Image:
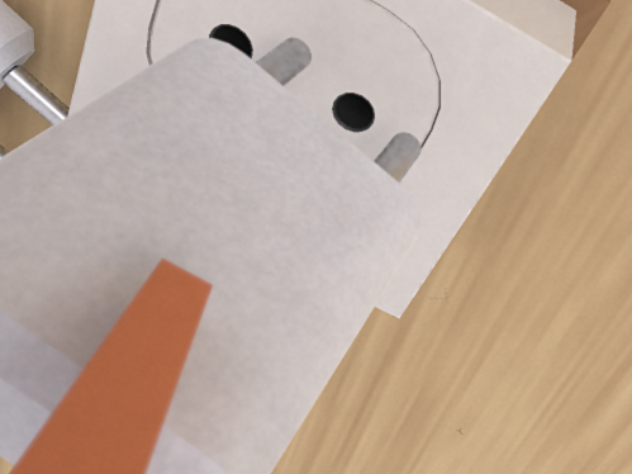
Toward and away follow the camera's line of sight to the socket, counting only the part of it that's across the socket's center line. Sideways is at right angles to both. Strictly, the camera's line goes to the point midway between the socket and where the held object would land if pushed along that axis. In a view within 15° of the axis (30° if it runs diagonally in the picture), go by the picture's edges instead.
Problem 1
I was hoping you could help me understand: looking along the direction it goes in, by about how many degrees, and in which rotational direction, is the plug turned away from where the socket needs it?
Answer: 10° clockwise
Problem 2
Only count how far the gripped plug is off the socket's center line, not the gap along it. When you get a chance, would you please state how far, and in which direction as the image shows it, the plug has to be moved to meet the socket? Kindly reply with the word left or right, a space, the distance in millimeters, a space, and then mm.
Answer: left 8.1 mm
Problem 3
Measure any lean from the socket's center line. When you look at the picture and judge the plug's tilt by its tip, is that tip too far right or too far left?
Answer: The tip is too far right.
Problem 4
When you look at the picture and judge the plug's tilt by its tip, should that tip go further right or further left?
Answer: The tip should go further left.
